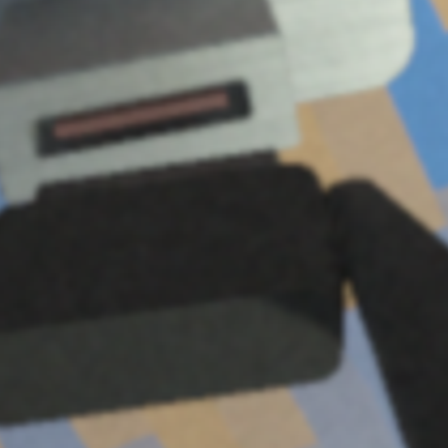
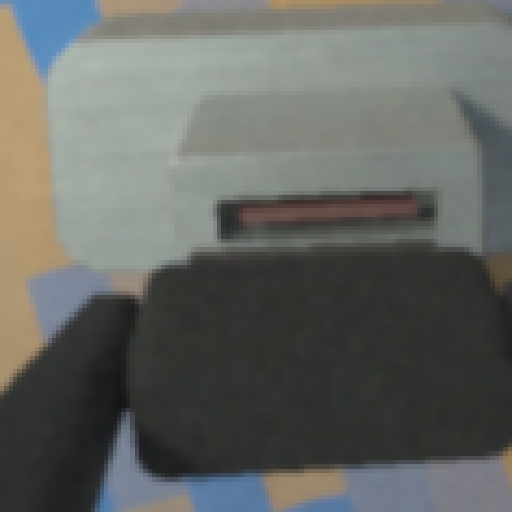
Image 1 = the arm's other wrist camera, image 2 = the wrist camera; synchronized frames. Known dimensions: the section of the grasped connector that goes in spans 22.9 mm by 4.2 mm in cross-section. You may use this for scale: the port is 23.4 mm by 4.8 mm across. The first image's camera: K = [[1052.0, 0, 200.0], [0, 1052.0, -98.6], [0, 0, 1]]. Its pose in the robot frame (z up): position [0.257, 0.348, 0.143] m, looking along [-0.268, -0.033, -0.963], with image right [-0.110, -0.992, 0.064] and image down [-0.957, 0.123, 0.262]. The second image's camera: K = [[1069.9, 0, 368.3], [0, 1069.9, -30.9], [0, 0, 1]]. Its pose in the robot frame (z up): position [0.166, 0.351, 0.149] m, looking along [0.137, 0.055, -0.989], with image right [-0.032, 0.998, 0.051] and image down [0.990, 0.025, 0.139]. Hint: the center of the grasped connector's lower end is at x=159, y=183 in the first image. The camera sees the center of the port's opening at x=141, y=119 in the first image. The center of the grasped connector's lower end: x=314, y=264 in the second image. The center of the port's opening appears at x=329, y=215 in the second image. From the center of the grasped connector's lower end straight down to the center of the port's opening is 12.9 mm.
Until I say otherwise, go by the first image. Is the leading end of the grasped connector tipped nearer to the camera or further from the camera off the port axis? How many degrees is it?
1° further
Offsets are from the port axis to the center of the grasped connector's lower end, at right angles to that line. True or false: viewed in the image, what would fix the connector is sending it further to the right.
False
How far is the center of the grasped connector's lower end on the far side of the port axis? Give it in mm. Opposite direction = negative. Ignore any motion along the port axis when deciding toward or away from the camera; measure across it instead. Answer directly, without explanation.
0.1
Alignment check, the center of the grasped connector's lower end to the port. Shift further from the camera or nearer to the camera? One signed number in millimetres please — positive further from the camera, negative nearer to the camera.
-0.1
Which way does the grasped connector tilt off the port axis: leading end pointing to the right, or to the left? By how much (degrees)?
3° right
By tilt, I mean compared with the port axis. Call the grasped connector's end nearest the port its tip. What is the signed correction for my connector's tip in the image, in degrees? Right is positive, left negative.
-3°
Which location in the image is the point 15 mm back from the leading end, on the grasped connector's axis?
x=155, y=279
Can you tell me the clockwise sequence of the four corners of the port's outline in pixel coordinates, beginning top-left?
x=26, y=120, x=247, y=77, x=254, y=118, x=36, y=160
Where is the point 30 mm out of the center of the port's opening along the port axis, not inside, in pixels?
x=145, y=298
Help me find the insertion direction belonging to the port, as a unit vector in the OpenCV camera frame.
[-0.06, -0.26, 0.96]
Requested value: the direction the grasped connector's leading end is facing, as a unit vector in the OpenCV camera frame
[-0.02, -0.24, 0.97]
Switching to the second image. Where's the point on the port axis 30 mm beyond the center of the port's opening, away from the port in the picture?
x=335, y=360
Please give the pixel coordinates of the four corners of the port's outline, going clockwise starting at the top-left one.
x=214, y=199, x=441, y=187, x=442, y=231, x=217, y=243
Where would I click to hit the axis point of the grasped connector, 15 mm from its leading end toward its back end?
x=323, y=348
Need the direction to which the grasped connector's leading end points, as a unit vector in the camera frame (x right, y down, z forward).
[-0.10, -0.16, 0.98]
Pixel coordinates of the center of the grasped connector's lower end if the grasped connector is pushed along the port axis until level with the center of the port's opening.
x=314, y=213
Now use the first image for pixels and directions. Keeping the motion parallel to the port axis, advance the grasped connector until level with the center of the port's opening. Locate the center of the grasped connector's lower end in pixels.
x=156, y=119
